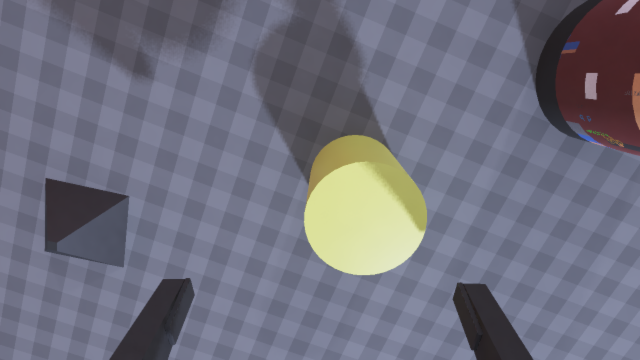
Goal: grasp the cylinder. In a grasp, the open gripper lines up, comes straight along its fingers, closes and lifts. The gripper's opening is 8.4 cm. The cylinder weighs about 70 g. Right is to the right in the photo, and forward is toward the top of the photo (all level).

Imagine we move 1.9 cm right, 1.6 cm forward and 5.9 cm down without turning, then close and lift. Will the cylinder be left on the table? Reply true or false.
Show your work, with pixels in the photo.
Open fingertips: (273, 184) and (454, 186)
Their height above the table: 1.1 cm
Way in: clear.
The fingers overlap it by 4.4 cm from their tips.
Width at the pads: 4.3 cm
Once gripped, the pads press on it head-on.
Weight: about 70 g
Center of mass: (358, 196)
The pads can hold that.
Answer: false

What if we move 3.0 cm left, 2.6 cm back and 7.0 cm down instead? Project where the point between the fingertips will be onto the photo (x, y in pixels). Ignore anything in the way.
(267, 254)

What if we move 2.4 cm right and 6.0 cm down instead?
(374, 216)

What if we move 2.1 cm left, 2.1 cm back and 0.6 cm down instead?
(263, 329)

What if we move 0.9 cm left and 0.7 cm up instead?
(291, 302)

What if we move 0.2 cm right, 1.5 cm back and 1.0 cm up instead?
(329, 350)

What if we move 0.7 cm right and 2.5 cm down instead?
(340, 250)

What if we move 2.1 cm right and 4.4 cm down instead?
(372, 230)
